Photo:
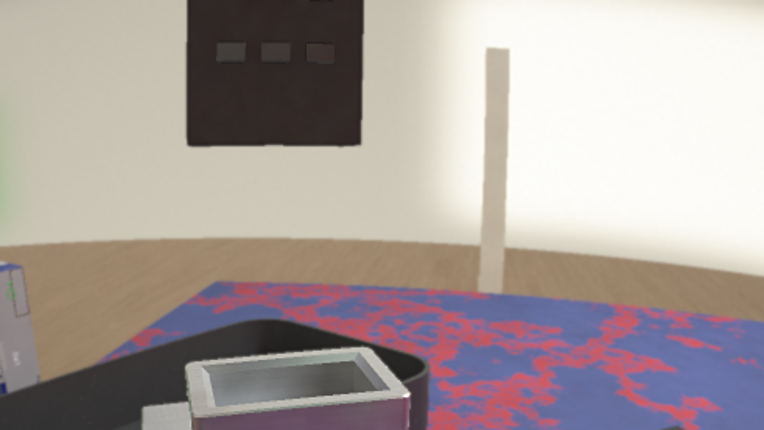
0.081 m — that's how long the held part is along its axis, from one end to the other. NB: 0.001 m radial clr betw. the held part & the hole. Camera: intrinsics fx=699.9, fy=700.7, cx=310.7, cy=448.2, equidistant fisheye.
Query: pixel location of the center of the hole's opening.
[290, 376]

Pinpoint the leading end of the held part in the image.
[270, 145]

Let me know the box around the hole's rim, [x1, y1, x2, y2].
[208, 354, 381, 403]

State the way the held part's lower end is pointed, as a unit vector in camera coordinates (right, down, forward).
[-0.01, 0.92, 0.40]

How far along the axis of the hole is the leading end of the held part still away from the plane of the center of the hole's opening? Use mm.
48.2 mm

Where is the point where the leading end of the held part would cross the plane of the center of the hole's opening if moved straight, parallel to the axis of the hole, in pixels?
[279, 378]

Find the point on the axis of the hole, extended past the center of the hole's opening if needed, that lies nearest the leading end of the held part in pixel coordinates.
[283, 144]

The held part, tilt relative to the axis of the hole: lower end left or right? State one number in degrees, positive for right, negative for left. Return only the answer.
-2.0

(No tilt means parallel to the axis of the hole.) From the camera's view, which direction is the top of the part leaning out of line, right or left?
Right

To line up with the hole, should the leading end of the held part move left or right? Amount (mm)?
2.4 mm right

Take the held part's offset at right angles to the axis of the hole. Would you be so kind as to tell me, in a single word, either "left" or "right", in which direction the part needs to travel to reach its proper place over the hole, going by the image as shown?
right

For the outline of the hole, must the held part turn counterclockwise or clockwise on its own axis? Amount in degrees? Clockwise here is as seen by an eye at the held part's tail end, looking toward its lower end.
4.3° counterclockwise

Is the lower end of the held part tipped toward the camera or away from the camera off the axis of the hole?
Toward
